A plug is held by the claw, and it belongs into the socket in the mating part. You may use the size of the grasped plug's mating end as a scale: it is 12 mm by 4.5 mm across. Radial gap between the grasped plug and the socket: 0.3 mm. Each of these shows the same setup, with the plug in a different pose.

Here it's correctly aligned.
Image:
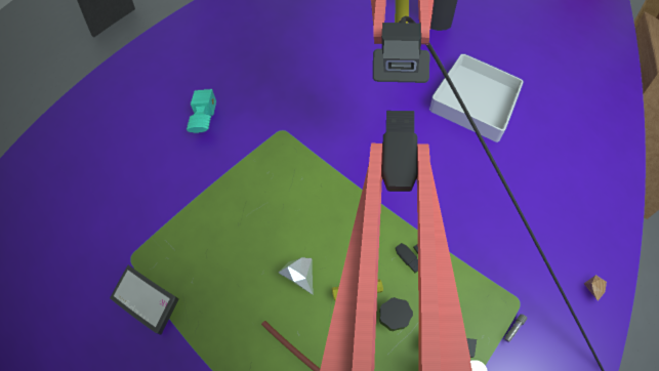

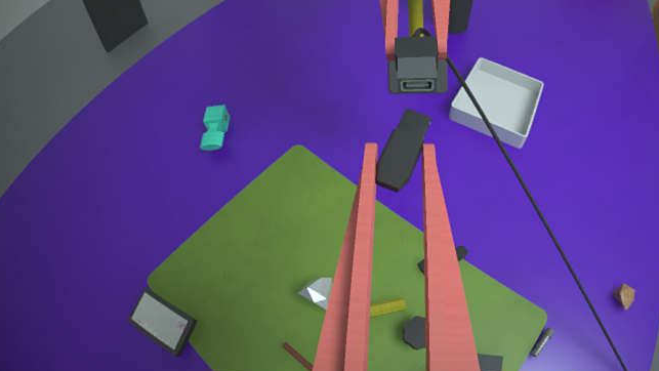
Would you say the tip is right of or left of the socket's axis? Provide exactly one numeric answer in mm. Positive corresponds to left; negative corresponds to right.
0
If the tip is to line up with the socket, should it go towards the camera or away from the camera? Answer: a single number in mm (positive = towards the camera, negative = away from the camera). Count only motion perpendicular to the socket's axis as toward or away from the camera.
+6
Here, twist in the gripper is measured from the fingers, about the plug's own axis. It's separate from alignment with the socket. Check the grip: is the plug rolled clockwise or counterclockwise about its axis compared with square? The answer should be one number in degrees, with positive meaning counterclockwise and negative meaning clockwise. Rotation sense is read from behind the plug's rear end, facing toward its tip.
-3
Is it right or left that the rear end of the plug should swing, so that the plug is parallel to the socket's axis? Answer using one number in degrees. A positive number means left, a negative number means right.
-21
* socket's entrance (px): [417, 85]
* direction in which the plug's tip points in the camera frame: [0.36, -0.79, 0.50]

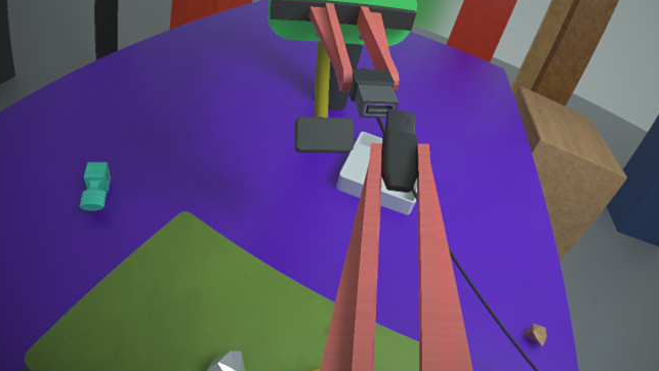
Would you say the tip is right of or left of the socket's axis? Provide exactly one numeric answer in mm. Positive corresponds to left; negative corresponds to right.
-8
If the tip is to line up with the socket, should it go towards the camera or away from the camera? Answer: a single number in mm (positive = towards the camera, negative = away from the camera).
-4
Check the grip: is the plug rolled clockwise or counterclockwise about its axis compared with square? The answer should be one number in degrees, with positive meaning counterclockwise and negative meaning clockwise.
-16
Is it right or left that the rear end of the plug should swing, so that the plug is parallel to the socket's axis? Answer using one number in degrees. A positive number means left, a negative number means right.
-19
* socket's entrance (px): [379, 109]
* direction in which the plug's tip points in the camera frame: [0.01, -0.83, 0.55]

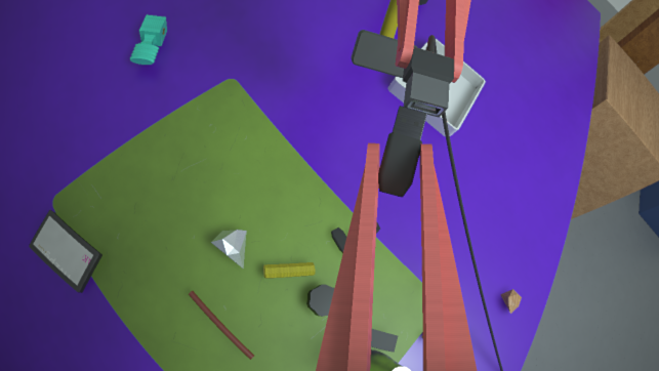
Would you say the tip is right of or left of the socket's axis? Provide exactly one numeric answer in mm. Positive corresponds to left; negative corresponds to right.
+5
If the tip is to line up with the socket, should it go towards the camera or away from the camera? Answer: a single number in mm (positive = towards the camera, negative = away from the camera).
-2
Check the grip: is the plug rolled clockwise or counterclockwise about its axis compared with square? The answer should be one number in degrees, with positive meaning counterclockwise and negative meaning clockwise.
-7
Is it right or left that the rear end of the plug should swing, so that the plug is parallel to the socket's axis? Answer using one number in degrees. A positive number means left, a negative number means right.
-8
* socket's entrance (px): [425, 108]
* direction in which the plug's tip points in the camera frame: [0.25, -0.94, 0.23]

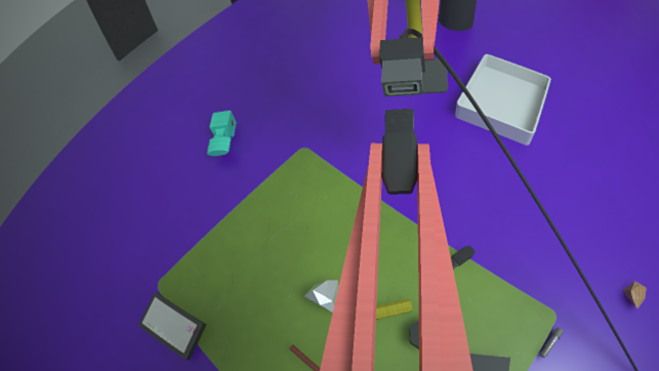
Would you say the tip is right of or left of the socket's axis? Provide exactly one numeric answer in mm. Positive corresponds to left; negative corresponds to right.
+1
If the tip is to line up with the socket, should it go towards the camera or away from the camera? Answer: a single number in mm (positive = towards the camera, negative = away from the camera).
+5
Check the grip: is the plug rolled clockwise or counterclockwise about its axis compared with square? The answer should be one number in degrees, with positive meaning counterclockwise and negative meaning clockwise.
+6
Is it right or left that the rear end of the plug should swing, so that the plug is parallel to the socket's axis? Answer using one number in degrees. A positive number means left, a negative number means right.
+1
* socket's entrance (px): [402, 88]
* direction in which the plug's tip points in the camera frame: [0.00, -0.90, 0.43]

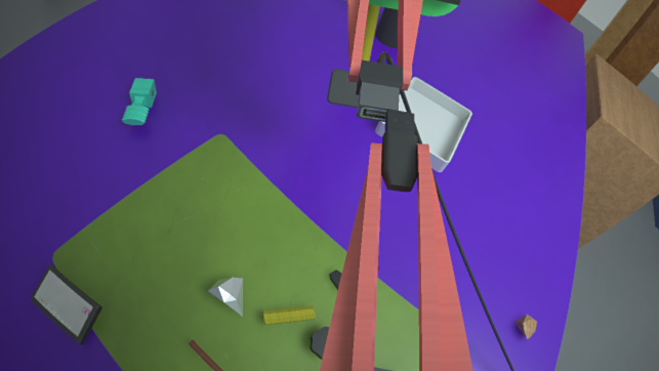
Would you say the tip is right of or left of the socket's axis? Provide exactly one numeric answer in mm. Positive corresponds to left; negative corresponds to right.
-10
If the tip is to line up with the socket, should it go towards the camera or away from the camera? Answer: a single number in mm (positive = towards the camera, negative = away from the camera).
-1
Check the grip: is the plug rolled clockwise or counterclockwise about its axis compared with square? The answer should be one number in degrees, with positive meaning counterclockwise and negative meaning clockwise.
-16
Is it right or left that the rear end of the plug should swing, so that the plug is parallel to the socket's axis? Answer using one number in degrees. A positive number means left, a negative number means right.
0
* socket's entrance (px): [377, 114]
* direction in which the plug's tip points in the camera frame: [0.00, -0.82, 0.57]

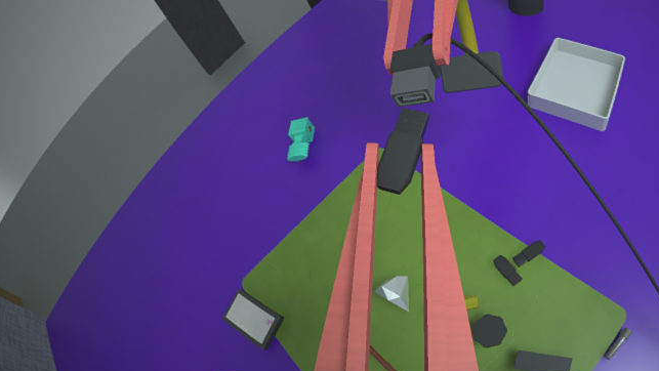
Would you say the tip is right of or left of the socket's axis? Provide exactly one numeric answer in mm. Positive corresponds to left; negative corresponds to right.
-2
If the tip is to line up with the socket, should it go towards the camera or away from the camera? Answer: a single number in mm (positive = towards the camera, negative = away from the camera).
0
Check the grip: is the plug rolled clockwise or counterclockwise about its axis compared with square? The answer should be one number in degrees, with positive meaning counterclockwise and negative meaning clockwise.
+12
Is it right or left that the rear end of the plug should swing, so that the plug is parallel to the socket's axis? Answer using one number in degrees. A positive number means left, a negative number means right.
-12
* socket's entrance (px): [412, 98]
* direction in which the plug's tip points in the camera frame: [0.32, -0.86, 0.40]

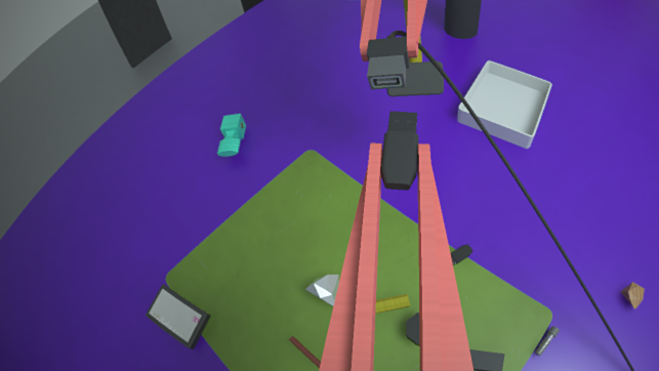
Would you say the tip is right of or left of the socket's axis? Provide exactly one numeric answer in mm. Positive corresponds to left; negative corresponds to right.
-9
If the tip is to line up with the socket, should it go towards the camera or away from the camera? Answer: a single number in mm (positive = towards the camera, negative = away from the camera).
-2
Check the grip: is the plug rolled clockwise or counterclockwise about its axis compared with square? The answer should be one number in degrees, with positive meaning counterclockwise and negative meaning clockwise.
0
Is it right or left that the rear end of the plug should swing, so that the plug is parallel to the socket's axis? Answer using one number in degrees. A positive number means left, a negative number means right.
-2
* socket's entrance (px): [386, 81]
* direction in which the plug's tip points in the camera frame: [0.07, -0.79, 0.61]
